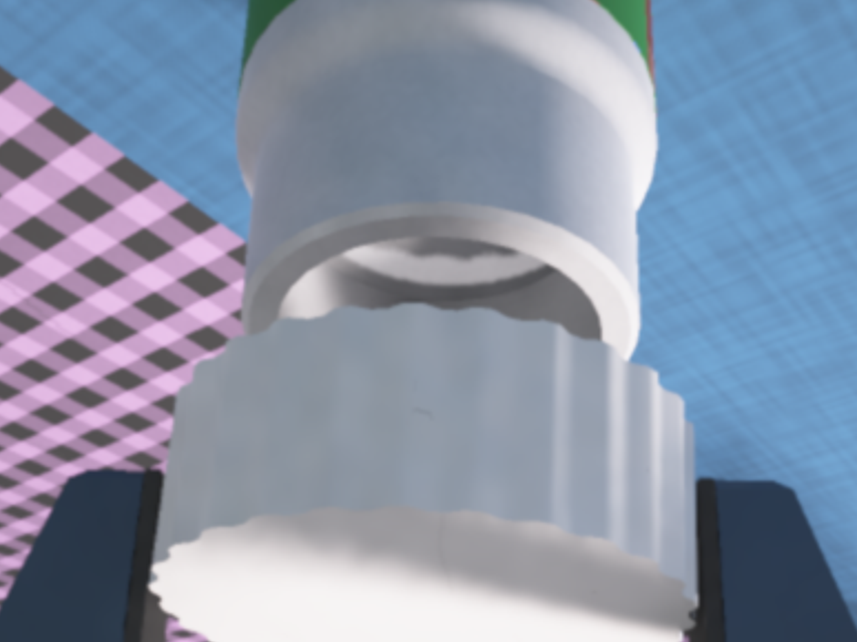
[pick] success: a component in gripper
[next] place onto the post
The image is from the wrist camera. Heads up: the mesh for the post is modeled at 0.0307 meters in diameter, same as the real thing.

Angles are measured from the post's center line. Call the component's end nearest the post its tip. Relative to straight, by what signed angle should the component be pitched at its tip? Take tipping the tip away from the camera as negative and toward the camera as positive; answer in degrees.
-2°
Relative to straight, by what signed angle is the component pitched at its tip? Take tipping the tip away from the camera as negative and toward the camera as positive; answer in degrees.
+2°
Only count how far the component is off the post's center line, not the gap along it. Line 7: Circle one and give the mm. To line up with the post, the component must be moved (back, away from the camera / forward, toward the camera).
Back, away from the camera, 6.1 mm
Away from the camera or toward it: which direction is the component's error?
Toward the camera.
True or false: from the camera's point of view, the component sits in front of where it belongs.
True
